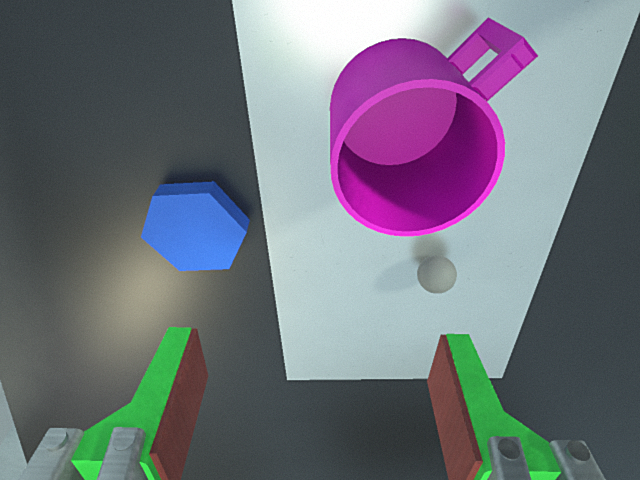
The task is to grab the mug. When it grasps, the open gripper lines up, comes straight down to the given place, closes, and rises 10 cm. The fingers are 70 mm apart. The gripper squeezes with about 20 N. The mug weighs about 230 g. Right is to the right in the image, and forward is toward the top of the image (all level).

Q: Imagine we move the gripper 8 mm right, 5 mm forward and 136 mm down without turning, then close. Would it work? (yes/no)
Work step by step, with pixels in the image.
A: Open fingertips: [274, 147] and [399, 150]
Their height above the table: 55 mm
Way in: clear.
The fingers overlap it by 29 mm from their tips.
Width at the pads: 6 mm
Once gripped, the pads press on it about 5° from head-on.
Weight: about 230 g
Center of mass: [409, 121], 45 mm horizontally from the middle of where it's gripped
The pads can hold that.
Answer: yes

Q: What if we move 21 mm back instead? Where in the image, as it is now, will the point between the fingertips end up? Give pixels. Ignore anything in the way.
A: [318, 394]

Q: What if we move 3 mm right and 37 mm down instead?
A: [327, 274]

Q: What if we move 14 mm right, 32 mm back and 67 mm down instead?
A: [349, 283]

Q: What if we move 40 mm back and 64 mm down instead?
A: [320, 298]
